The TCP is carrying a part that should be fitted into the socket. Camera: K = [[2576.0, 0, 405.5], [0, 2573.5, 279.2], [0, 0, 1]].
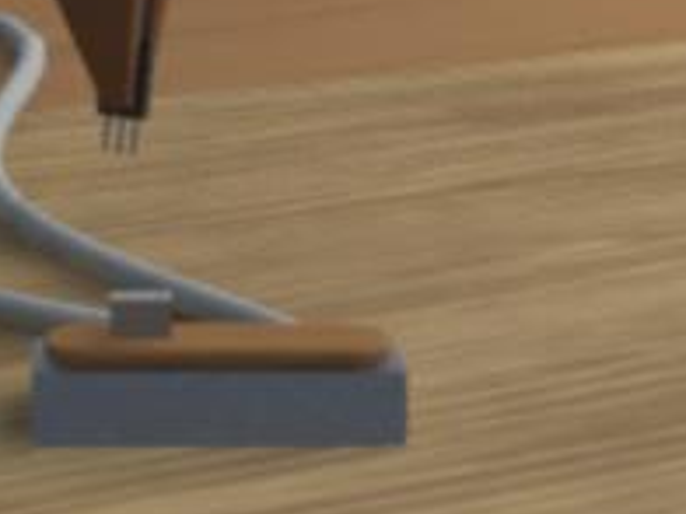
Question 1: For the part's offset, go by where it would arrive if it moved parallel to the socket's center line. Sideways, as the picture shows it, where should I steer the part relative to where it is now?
Further right
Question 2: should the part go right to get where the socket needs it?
yes
